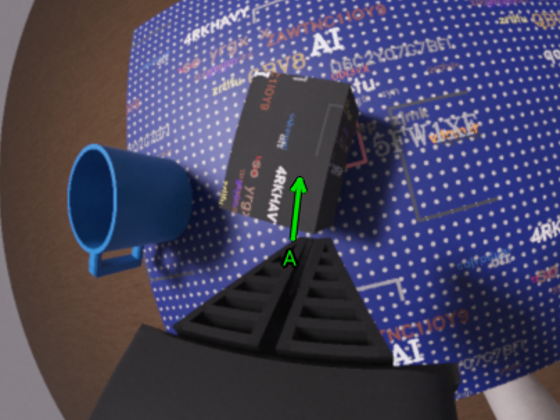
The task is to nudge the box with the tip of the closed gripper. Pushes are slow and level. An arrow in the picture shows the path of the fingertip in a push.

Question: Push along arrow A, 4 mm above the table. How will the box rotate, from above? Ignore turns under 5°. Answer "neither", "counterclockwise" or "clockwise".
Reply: neither

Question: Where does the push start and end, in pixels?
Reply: From (293, 239) to (299, 179)
